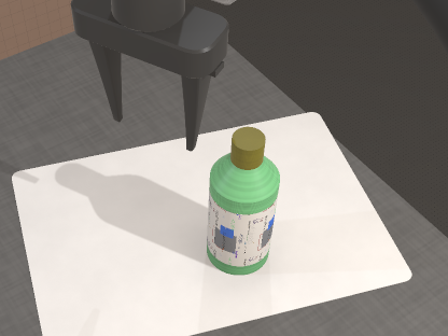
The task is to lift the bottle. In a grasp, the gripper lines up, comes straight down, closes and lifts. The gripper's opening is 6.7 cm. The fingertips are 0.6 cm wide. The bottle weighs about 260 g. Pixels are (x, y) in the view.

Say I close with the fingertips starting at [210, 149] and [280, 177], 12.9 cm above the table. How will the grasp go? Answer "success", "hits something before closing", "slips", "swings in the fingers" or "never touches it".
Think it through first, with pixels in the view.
Way in: clear.
The fingers overlap it by 2.5 cm from their tips.
Width at the pads: 2.7 cm
Once gripped, the pads press on it head-on.
Weight: about 260 g
Center of mass: [241, 208], 0.5 cm horizontally from the middle of where it's gripped
The pads can hold that.
Answer: success
